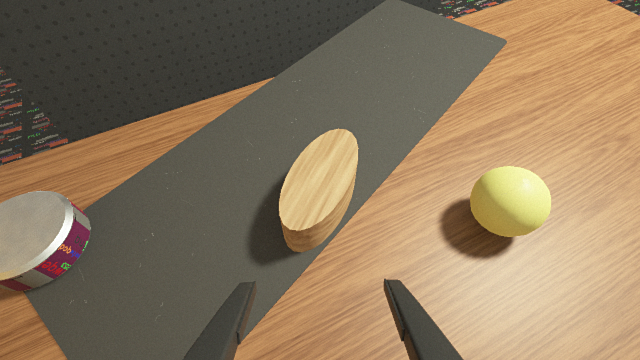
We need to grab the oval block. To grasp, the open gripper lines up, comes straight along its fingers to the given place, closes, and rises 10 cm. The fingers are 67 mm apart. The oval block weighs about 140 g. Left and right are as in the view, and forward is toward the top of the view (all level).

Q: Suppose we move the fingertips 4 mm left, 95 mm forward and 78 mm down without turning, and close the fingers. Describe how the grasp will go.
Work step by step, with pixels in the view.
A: Open fingertips: [277, 207] and [353, 206]
Their height above the table: 34 mm
Way in: clear.
The fingers overlap it by 20 mm from their tips.
Width at the pads: 52 mm
Once gripped, the pads press on it about 15° from head-on.
Weight: about 140 g
Center of mass: [321, 187]
The pads can hold that.
Answer: It's held firmly, and lifts cleanly.
